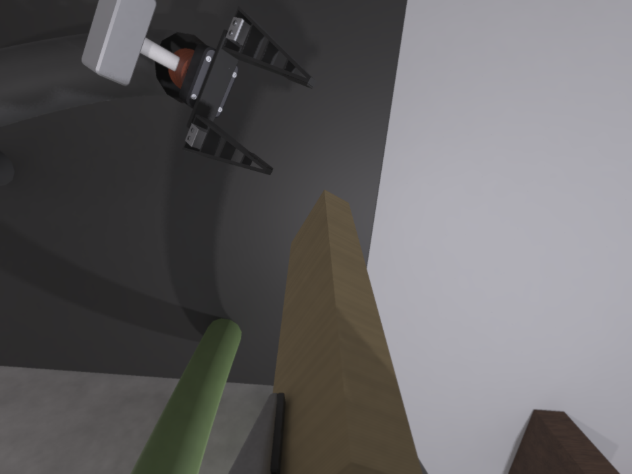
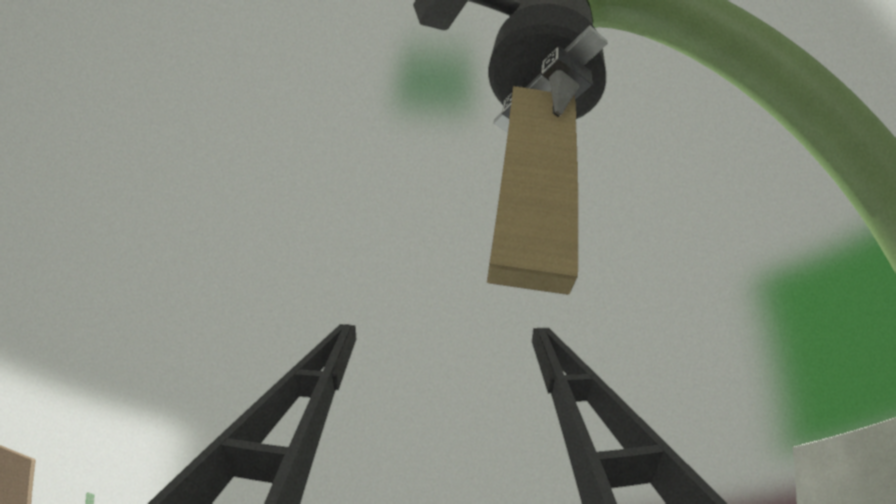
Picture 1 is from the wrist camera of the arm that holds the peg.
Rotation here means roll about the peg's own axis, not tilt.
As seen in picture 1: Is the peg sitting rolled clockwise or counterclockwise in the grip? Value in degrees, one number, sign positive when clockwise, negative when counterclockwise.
32

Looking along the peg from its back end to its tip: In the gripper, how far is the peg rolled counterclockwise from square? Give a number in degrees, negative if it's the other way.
-32

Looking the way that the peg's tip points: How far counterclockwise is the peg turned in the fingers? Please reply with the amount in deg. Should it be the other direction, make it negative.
-32
